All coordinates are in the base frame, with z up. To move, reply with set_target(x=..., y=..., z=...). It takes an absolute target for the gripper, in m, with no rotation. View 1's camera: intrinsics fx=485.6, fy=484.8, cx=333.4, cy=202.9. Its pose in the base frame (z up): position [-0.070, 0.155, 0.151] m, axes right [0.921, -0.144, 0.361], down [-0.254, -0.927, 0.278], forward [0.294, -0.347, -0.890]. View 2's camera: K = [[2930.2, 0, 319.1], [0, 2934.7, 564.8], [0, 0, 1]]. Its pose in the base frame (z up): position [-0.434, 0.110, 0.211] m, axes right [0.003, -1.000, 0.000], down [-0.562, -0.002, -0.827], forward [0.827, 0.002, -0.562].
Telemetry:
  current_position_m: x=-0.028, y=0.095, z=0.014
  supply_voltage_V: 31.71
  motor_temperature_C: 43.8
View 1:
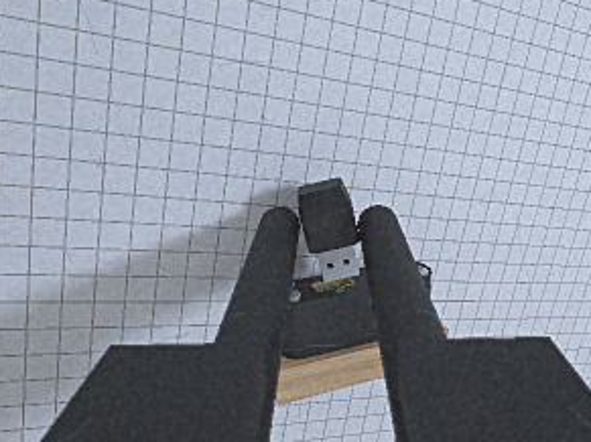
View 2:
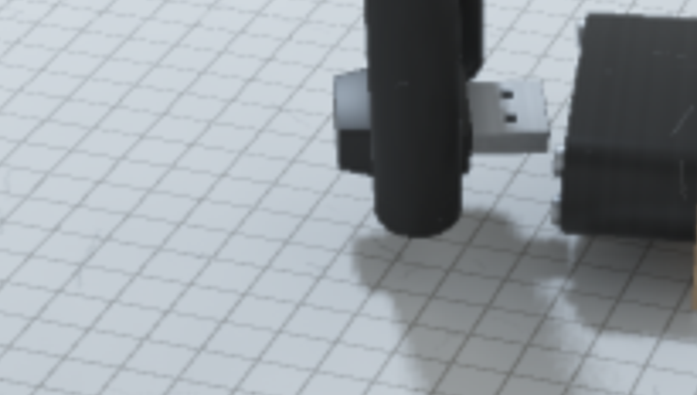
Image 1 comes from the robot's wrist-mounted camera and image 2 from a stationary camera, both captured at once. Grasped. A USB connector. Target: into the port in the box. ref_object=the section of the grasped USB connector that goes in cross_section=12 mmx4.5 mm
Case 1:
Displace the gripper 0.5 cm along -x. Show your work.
Now at x=-0.028, y=0.095, z=0.014
Move by x=-0.005, y=0.000, z=0.000
x: -0.028 - 0.005 = -0.033
y: 0.095 + 0.000 = 0.095
z: 0.014 + 0.000 = 0.014
=> set_target(x=-0.033, y=0.095, z=0.014)
